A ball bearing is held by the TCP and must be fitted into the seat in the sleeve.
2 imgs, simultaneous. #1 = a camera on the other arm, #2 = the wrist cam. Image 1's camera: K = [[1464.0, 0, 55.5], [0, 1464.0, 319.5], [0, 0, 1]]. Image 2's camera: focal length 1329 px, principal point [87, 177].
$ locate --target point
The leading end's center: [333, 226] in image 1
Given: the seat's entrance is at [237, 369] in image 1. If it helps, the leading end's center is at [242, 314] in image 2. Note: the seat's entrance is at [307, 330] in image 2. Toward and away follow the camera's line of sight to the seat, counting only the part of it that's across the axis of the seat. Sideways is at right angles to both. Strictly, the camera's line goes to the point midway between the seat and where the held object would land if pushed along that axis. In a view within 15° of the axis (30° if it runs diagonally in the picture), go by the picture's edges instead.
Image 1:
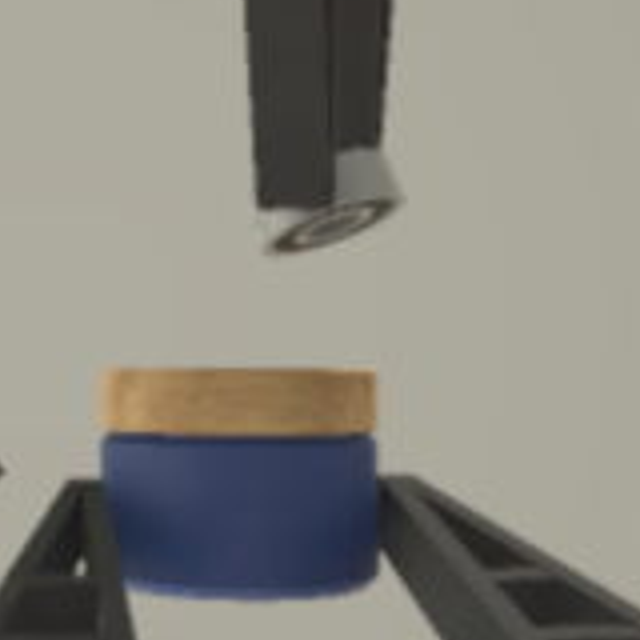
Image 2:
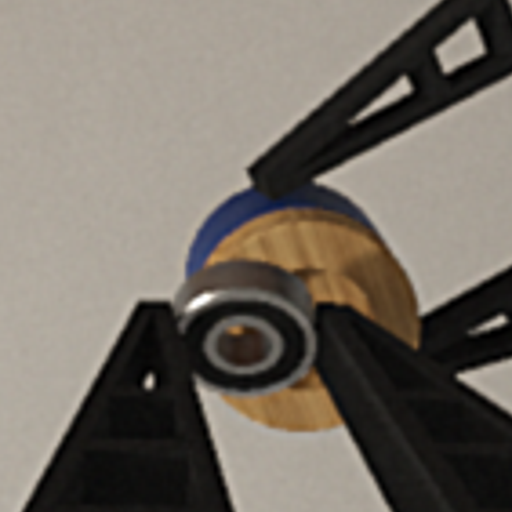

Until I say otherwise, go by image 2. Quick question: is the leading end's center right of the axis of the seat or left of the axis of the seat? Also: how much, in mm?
left, 7.3 mm

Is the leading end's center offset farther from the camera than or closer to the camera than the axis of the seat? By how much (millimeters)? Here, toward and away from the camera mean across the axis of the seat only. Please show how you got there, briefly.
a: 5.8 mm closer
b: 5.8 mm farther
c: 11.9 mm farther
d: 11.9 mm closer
Image 2: leading end at [242, 314], seat at [307, 330]
Image 1: leading end at [333, 226], seat at [237, 369]
Let g be the gap along the axis, d the offset away from image 2's camera, and s the offset to the right in image 2
s ≈ -7.3 mm
In image 2 it looks -4.7 mm out along the axis: 0.39 g + 0.92 d + 0.05 s = -4.7
In image 1 it looks 17.0 mm out along the axis: 1.0 g + 0.01 s = 17.0
Solving: g = 17.1 mm, d = -11.9 mm
Final answer: d

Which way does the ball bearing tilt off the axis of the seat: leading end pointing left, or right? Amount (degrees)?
right, 11°

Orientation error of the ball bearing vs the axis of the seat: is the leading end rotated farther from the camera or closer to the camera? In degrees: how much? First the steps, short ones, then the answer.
Leading end at [242, 314]
10 mm back along its center line: [244, 371]
If it were straight, that would be at [251, 344]
The difference has a component of 24.9 px farther from the camera
At about 7.94 px/mm, that's 24.9 / 7.94 = 3.1 mm
Its rear end leans asin(3.1 / 10) = 18° that way, so its leading end points closer to the camera
Final answer: closer, 18°
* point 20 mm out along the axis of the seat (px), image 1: [236, 193]
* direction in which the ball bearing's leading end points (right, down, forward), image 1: [0.30, 0.92, -0.24]
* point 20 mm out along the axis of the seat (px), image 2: [332, 389]
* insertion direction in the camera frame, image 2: [0.01, -0.26, 0.97]
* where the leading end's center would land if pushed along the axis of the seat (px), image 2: [229, 270]
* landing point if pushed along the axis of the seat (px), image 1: [334, 369]
